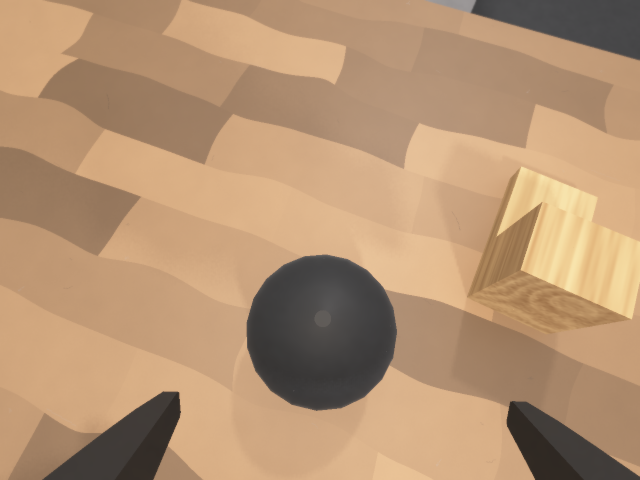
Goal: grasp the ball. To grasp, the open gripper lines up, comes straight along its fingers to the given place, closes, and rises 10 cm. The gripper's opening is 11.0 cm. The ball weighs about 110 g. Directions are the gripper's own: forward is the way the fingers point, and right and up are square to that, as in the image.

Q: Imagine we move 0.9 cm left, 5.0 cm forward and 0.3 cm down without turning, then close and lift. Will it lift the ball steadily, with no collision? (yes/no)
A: yes

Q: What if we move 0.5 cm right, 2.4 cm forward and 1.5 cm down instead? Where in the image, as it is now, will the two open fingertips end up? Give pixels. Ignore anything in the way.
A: [215, 394] and [485, 401]

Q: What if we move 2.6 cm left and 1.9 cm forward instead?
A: [130, 366] and [416, 374]

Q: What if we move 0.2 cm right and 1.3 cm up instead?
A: [184, 369] and [521, 379]

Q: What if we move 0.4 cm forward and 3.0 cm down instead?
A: [189, 465] and [489, 473]

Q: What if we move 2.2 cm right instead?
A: [246, 404] and [574, 413]

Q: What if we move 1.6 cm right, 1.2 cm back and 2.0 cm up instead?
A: [215, 374] and [594, 385]

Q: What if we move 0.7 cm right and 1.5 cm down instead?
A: [202, 440] and [519, 449]
